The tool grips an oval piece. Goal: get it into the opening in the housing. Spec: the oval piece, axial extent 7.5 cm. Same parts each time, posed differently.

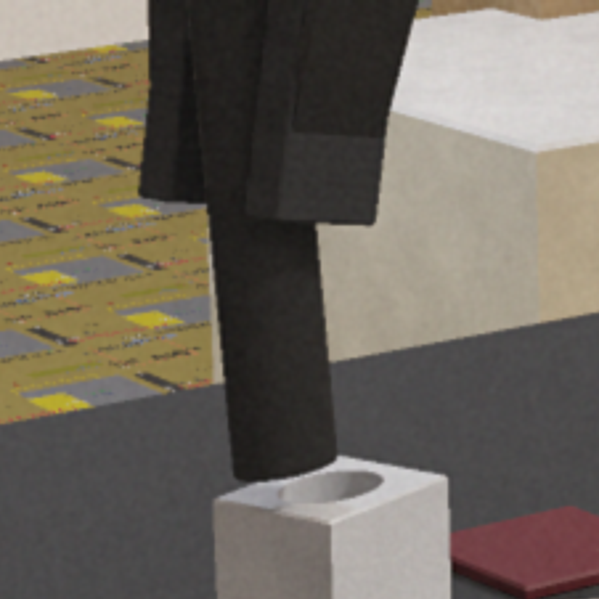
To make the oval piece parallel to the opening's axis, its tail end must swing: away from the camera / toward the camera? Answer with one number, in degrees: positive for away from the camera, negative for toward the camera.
-2

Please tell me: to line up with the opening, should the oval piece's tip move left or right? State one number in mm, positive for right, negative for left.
6.1

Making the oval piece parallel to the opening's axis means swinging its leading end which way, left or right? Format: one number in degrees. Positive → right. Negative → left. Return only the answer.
-3

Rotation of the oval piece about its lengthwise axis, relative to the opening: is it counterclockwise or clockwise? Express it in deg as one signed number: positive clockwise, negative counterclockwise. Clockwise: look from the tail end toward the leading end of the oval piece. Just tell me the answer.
-3

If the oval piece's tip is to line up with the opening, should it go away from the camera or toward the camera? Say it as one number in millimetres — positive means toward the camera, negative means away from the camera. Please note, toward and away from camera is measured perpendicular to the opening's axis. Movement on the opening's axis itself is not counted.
-6.7
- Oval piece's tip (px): (285, 466)
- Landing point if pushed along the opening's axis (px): (287, 502)
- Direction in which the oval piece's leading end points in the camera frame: [0.10, 0.96, 0.27]

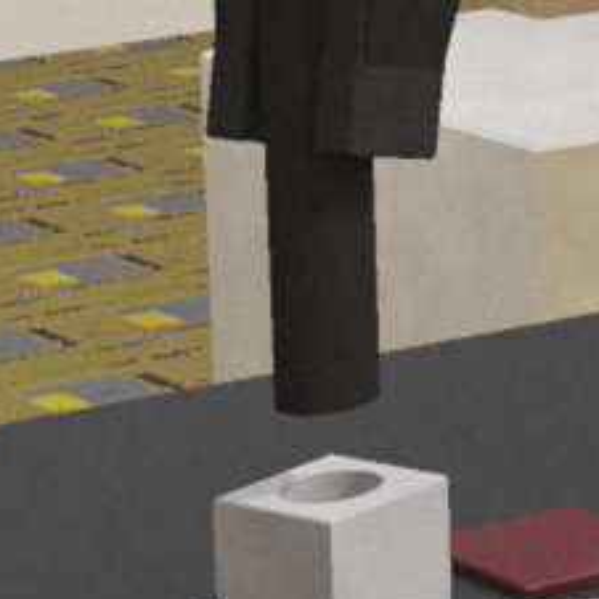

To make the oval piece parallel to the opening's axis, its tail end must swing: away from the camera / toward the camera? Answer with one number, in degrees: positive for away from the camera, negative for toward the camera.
0

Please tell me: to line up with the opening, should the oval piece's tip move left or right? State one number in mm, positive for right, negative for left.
0.0

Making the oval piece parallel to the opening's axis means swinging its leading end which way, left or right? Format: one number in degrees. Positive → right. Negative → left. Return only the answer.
0

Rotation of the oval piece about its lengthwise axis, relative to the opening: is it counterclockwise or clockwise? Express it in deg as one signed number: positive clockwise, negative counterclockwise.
0

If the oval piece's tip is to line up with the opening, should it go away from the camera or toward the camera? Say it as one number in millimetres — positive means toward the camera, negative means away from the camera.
0.0
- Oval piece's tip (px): (327, 400)
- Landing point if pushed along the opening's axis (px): (330, 486)
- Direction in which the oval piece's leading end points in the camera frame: [0.04, 0.95, 0.31]

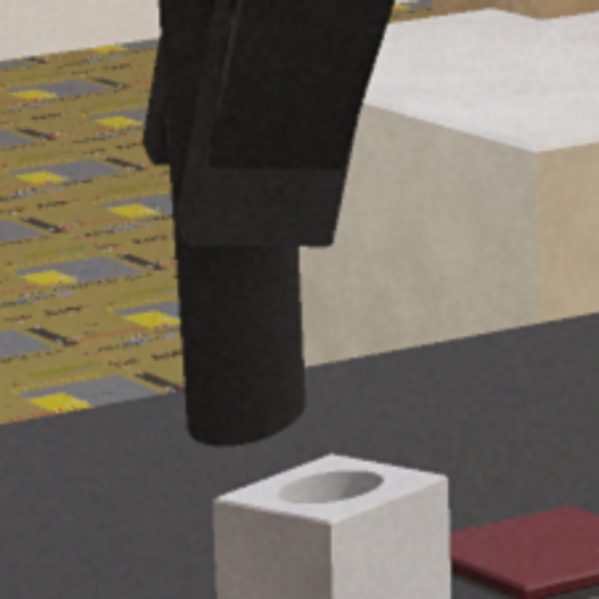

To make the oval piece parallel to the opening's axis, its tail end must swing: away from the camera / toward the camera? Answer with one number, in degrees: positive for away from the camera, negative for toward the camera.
21

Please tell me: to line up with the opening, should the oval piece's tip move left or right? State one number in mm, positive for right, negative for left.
11.1

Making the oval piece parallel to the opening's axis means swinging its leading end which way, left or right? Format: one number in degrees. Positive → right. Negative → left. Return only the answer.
-1

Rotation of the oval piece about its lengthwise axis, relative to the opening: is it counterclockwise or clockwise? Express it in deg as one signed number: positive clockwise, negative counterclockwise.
16

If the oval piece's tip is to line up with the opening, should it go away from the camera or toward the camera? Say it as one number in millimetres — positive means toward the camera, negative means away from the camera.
-12.2
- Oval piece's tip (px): (246, 414)
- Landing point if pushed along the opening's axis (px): (250, 515)
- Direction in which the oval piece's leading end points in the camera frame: [0.05, 0.78, 0.63]

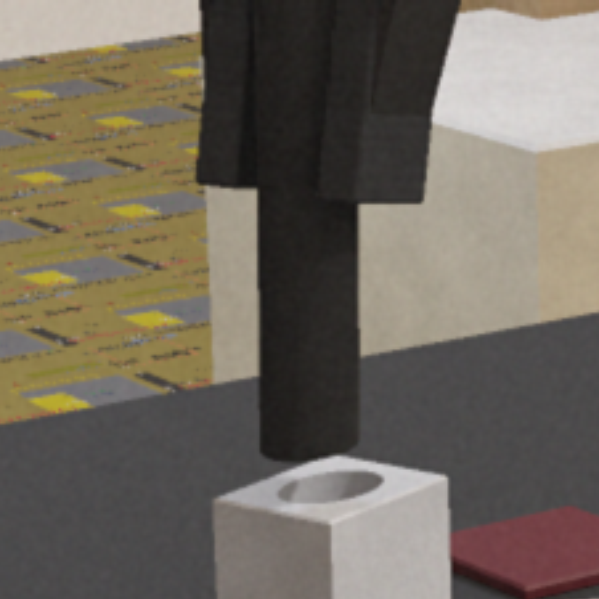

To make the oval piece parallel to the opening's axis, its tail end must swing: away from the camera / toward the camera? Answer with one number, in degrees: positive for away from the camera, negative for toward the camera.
1

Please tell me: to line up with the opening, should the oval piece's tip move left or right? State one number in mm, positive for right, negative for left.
2.7

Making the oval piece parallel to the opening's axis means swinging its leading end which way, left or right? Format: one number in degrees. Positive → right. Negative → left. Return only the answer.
2

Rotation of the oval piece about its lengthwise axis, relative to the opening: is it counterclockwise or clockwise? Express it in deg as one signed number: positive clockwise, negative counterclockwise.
-10

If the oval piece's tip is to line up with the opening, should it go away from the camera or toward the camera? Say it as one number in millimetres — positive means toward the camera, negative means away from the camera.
-3.4
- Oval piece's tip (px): (310, 444)
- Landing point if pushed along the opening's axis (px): (311, 494)
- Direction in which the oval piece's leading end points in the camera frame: [0.01, 0.94, 0.34]

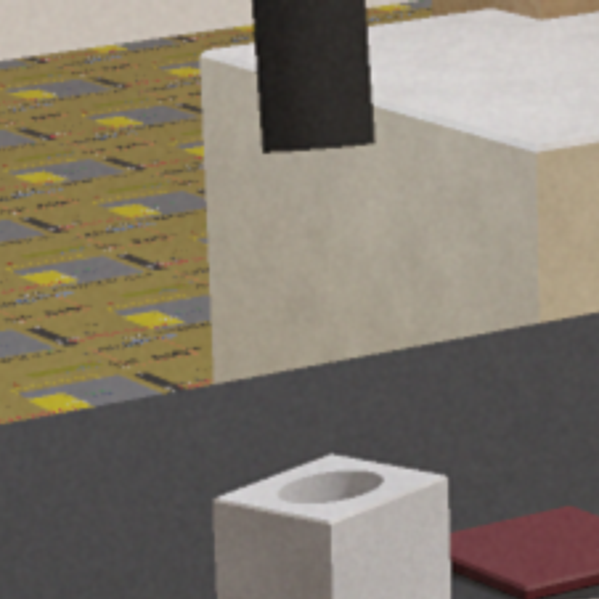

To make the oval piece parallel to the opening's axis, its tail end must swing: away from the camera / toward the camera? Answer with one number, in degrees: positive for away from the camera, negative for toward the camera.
-10

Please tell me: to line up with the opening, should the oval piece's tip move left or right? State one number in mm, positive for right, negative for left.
0.0

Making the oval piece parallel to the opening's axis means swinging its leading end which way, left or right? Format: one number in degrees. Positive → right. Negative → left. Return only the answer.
-2

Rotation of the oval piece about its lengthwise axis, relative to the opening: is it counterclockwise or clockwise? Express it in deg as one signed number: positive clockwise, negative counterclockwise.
7

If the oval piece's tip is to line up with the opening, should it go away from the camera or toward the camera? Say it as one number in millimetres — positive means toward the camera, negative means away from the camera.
0.0
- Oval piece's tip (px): (319, 148)
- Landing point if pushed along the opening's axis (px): (330, 486)
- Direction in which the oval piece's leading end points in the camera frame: [0.07, 0.99, 0.14]

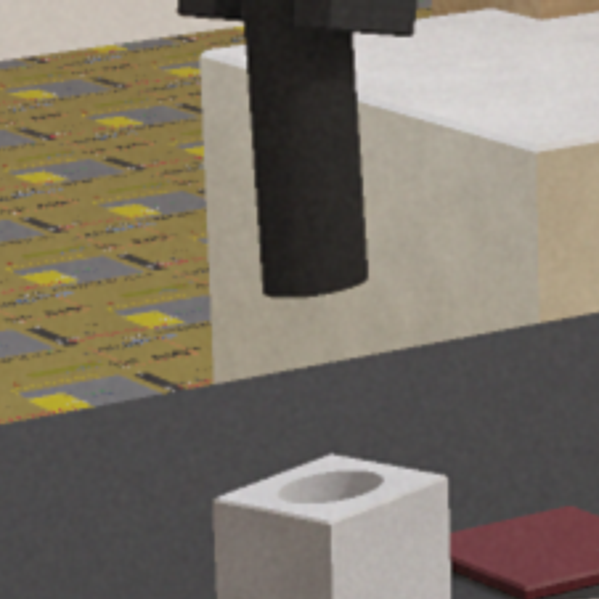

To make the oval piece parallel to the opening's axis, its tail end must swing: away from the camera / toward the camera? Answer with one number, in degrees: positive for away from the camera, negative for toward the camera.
-2

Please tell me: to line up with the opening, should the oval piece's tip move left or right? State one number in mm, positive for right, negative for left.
1.1

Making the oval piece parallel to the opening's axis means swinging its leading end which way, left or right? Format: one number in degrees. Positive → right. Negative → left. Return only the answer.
-2

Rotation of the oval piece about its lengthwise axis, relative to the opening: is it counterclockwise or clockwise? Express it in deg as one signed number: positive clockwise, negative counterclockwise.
-2

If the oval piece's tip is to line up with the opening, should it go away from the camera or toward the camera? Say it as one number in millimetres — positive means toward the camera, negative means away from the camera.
-1.5
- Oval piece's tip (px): (315, 284)
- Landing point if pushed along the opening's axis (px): (323, 490)
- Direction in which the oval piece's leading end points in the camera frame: [0.07, 0.96, 0.29]

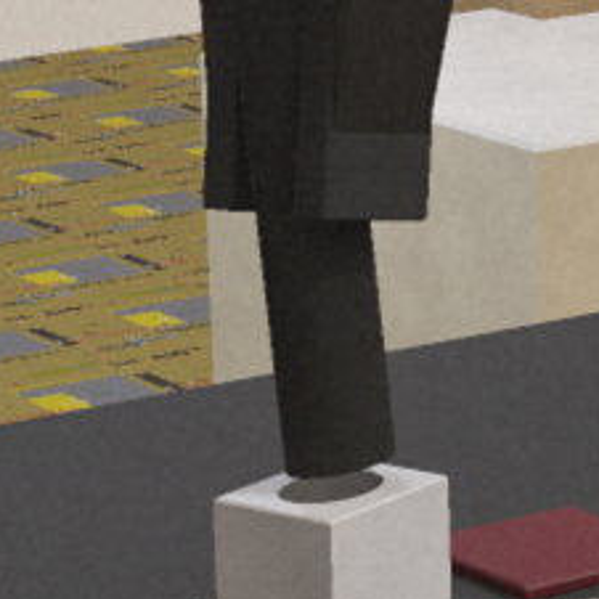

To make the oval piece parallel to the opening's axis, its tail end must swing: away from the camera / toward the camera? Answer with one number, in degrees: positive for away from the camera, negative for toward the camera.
-1

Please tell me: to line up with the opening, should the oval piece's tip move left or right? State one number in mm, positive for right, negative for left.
-1.6

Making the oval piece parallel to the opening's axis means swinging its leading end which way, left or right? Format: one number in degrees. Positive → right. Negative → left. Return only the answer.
-4

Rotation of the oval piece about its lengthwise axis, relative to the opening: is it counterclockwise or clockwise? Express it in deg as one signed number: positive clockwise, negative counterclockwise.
9

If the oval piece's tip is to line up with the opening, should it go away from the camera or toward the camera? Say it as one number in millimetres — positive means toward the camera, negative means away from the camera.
3.4
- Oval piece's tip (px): (341, 462)
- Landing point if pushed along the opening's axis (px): (341, 479)
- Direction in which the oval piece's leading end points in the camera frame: [0.12, 0.95, 0.29]

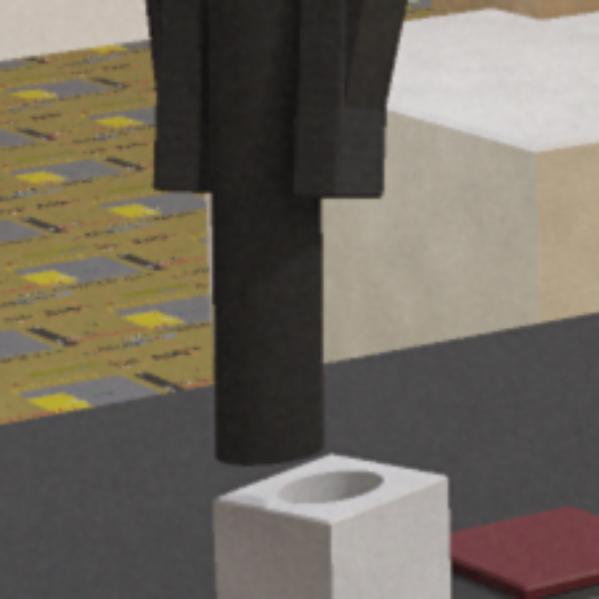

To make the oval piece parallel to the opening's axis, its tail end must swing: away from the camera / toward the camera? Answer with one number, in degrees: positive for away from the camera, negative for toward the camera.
-2

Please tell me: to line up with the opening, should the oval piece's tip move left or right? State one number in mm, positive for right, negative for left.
8.1

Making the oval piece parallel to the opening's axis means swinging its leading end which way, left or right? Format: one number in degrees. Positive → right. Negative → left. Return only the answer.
1

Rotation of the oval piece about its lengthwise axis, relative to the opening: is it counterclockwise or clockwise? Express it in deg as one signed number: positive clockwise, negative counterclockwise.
1

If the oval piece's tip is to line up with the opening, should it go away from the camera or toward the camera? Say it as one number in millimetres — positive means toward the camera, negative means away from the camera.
-11.2
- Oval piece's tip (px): (270, 451)
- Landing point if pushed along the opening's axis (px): (272, 512)
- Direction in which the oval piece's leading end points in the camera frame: [0.02, 0.96, 0.29]
